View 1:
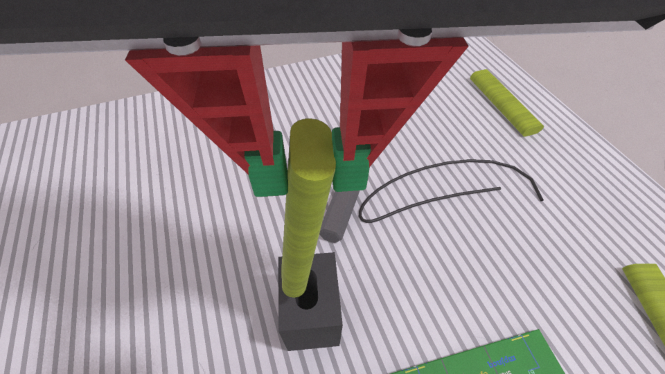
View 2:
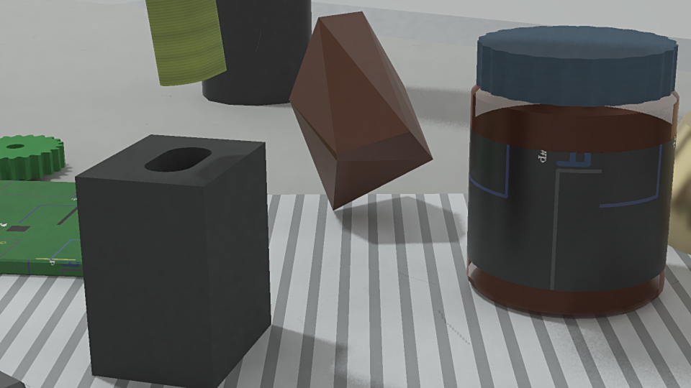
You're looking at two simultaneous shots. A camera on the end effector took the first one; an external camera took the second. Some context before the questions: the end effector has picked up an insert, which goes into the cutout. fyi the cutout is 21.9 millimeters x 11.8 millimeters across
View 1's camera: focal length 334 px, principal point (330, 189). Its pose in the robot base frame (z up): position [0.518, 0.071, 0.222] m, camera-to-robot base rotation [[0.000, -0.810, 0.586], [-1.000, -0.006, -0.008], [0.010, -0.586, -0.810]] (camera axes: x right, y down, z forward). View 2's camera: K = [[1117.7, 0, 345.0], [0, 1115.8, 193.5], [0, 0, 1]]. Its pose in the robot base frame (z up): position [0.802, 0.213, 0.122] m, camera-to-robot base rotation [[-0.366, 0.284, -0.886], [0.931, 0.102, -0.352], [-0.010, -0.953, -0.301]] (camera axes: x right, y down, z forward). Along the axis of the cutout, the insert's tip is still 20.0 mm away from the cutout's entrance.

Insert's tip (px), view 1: (293, 274)
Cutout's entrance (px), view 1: (306, 288)
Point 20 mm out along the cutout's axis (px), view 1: (304, 273)
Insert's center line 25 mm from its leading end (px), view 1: (297, 252)
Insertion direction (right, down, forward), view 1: [-0.01, 0.59, 0.81]
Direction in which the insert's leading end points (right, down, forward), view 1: [-0.14, 0.57, 0.81]
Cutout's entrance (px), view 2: (178, 159)
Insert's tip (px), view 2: (193, 77)
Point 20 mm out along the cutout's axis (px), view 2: (174, 76)
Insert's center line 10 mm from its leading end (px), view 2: (186, 34)
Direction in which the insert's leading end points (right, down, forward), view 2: [0.13, 0.96, 0.25]
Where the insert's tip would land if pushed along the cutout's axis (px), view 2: (198, 160)
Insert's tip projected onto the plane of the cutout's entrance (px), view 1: (296, 289)

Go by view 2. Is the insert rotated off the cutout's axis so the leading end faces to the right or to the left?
Right

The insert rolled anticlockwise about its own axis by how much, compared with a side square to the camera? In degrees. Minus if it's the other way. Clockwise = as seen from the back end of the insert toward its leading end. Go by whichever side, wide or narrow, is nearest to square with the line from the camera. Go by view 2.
-26

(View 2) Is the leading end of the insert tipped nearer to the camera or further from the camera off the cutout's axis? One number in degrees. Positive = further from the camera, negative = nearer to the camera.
-4

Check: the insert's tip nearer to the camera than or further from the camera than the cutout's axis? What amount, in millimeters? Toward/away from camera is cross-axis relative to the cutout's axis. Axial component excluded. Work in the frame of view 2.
1.9 mm nearer

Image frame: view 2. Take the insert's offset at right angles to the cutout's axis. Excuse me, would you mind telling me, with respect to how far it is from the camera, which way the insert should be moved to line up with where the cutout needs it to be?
Farther from the camera

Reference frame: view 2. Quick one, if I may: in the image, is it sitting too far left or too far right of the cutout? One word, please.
right

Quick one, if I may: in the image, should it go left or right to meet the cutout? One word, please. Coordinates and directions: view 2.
left
